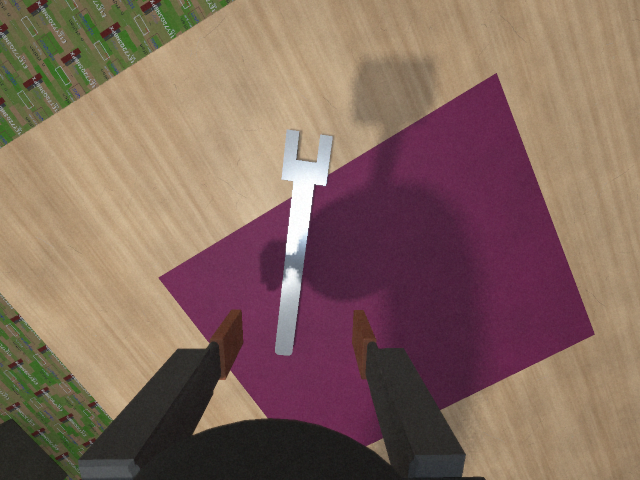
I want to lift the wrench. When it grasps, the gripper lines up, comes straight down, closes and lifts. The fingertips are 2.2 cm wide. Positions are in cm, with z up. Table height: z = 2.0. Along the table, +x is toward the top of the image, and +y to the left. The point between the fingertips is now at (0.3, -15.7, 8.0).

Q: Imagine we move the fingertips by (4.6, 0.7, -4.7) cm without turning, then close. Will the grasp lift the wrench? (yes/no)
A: no

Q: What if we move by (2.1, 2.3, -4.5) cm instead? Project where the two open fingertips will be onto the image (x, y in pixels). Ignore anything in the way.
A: (229, 274) and (317, 274)

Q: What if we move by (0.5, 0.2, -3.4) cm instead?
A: (253, 297) and (343, 297)

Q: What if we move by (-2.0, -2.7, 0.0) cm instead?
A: (285, 352) and (391, 352)

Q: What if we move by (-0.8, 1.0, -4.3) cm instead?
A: (246, 306) and (332, 306)

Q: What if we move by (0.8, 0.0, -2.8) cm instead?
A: (253, 296) and (347, 296)

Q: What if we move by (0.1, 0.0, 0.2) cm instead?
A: (241, 327) and (353, 327)

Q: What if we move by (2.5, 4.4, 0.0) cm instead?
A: (170, 292) and (285, 293)

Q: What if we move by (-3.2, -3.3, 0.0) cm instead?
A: (293, 368) and (398, 367)
